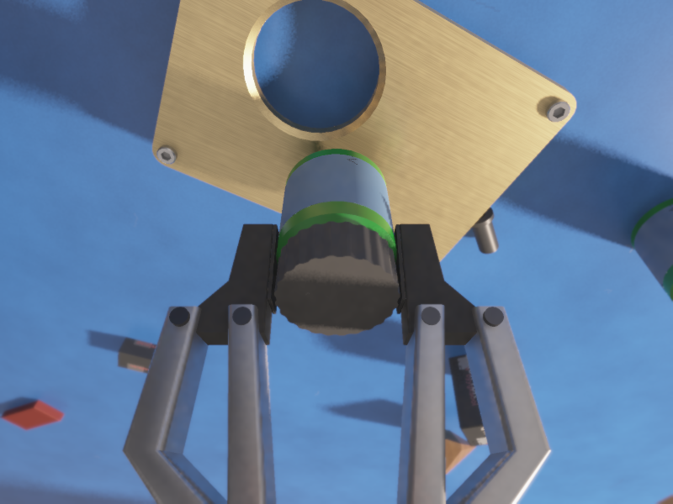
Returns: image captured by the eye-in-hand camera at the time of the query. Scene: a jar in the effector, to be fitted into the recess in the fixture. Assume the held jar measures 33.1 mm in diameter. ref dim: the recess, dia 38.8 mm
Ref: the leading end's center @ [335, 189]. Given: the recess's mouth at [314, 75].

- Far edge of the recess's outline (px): [305, 134]
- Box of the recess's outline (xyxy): [250, 0, 379, 135]
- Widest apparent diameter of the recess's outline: 136 px
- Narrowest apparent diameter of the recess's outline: 127 px
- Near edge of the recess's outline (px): [325, 2]
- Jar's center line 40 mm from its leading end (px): [336, 280]
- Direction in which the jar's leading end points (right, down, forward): [-0.01, -0.70, 0.71]
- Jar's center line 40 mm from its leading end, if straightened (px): [325, 274]
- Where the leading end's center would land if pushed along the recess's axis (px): [337, 172]
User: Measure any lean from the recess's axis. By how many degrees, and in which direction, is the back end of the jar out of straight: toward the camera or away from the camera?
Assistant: 2°, away from the camera
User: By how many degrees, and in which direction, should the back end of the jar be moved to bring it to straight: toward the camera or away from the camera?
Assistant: 2°, toward the camera
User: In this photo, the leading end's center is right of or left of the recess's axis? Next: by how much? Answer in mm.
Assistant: Right, 13.0 mm
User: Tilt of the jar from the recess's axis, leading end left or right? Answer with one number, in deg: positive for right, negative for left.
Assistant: -5
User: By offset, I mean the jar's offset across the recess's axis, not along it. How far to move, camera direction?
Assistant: 31.2 mm toward the camera.
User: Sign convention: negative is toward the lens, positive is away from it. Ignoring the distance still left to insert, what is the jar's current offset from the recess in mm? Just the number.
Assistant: 31.2
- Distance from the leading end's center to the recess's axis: 33.8 mm
